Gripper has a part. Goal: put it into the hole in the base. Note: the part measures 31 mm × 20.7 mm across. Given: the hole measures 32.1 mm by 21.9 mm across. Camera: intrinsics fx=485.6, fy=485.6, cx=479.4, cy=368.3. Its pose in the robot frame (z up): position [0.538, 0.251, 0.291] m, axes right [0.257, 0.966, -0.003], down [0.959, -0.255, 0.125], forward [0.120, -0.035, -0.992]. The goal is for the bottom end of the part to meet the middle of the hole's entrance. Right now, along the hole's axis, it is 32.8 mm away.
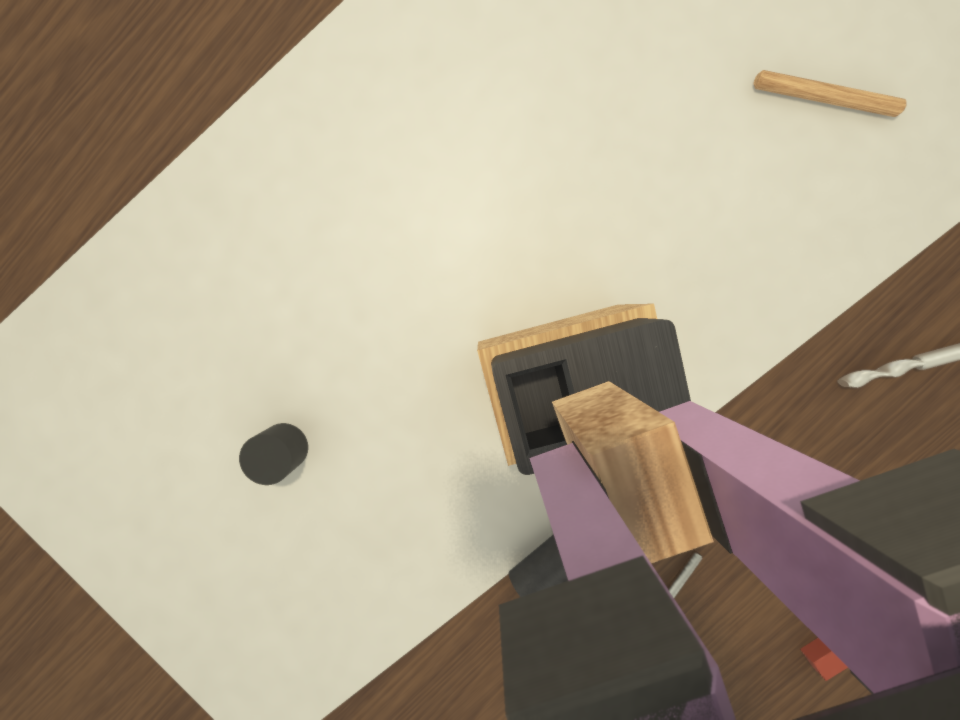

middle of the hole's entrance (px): (546, 408)
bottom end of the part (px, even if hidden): (594, 432)
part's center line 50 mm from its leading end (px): (641, 485)
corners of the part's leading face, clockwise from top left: (554, 402), (607, 383), (633, 461), (581, 479)
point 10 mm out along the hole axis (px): (549, 413)
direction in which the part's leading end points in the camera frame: [0.00, -0.14, 0.99]
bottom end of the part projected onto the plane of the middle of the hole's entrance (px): (576, 412)
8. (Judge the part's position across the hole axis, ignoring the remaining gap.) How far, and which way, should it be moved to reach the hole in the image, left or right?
12 mm left
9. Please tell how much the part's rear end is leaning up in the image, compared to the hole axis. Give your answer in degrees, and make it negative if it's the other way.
-1
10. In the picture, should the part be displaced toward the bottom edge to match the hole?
No
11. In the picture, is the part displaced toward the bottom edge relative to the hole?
Yes
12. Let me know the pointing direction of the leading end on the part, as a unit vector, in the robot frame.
[-0.01, 0.00, -1.00]
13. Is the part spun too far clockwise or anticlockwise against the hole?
anticlockwise
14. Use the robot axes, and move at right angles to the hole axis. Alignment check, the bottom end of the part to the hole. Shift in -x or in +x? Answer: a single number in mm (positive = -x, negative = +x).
5
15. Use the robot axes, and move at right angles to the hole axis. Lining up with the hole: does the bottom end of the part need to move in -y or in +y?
-y
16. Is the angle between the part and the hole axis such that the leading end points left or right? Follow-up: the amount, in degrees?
0°
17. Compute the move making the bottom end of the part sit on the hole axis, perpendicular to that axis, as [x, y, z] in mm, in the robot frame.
[-4.6, -11.6, 0.0]
